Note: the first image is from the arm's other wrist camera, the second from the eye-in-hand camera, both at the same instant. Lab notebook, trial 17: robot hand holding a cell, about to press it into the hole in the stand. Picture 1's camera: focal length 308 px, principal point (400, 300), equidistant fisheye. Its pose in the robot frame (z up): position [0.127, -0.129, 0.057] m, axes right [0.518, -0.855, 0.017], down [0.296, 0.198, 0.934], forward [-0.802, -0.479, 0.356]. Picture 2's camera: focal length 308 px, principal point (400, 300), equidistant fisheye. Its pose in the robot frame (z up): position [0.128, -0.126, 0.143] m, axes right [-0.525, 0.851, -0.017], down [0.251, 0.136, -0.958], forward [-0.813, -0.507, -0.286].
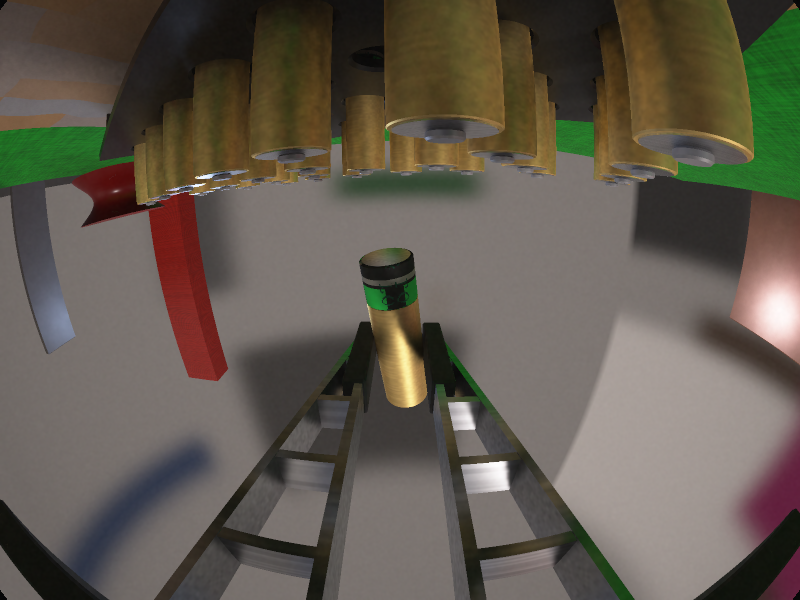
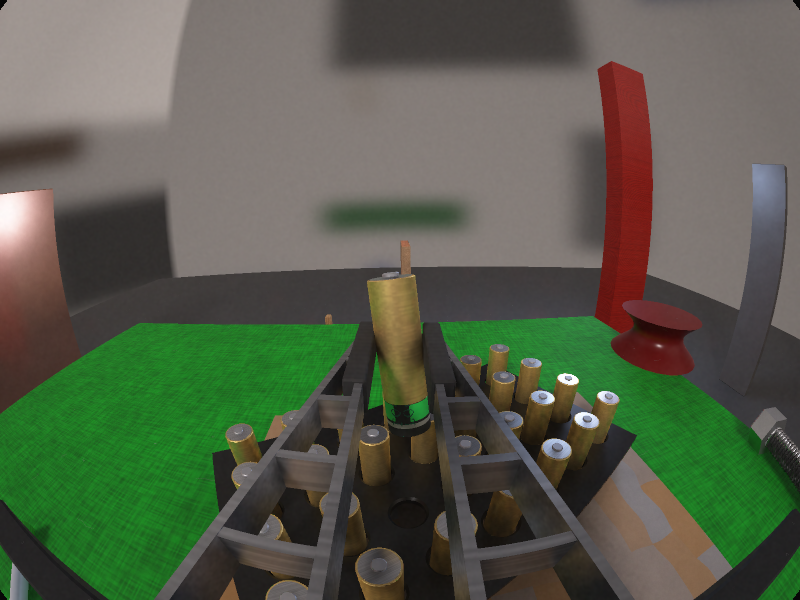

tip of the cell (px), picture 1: (385, 256)
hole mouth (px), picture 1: (383, 60)
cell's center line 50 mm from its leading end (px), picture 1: (406, 392)
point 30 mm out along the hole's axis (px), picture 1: (385, 171)
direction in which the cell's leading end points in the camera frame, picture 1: [-0.12, -0.87, -0.48]
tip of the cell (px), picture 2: (409, 426)
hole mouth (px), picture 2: (408, 512)
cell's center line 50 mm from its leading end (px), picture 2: (390, 277)
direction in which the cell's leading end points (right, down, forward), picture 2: [0.12, 0.98, 0.15]
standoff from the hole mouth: 52 mm
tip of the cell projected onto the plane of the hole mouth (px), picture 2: (409, 511)
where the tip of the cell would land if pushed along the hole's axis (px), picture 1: (381, 61)

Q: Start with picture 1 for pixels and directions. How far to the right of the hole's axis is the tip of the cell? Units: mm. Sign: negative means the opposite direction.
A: 0

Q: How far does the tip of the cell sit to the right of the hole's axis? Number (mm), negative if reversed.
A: 0

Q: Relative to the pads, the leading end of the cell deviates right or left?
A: left

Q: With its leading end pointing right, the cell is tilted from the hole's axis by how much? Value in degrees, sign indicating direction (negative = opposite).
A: -6

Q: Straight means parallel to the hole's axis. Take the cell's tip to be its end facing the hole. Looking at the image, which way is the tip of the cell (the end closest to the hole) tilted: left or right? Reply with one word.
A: left

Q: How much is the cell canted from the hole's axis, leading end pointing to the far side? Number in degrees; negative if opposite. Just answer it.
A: -8

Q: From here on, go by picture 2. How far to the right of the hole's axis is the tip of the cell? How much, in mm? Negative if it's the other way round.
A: 1
